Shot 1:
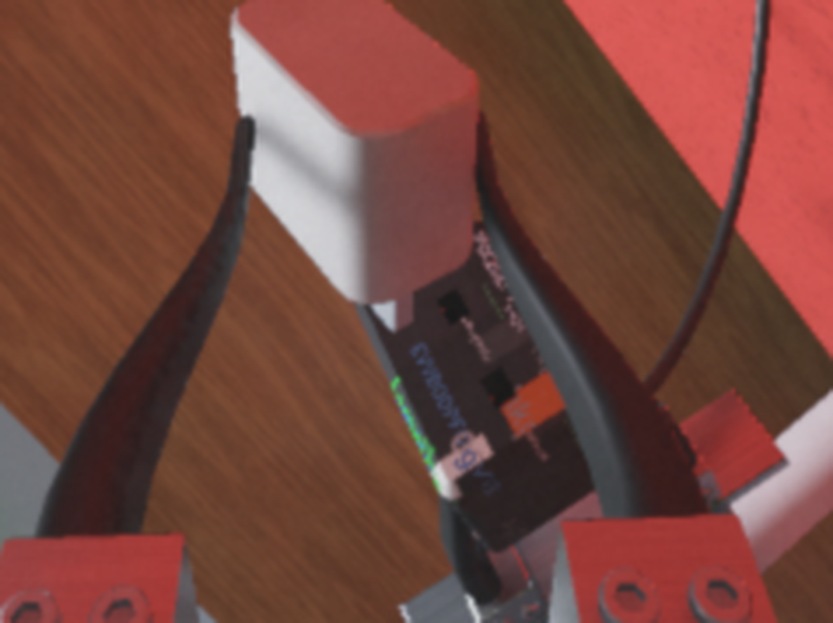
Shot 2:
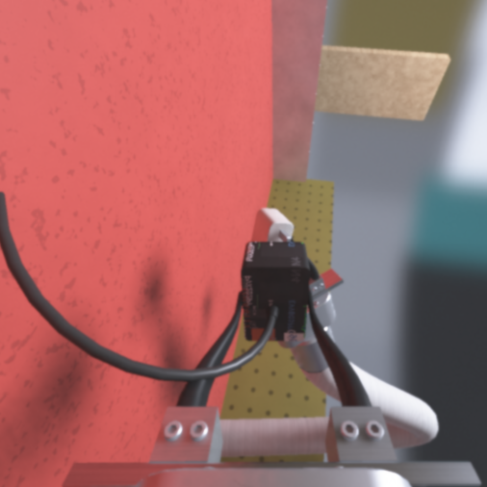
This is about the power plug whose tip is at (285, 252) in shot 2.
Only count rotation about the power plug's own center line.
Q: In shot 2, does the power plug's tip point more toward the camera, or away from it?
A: toward

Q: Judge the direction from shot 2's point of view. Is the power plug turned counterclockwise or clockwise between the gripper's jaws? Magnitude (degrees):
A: 32° clockwise

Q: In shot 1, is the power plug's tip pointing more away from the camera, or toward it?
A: away

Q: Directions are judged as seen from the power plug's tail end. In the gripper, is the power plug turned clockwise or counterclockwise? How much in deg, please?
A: 32° counterclockwise

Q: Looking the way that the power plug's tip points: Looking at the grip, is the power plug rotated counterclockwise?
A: yes

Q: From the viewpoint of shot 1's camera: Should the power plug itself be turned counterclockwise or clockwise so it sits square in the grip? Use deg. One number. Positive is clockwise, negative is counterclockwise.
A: +32
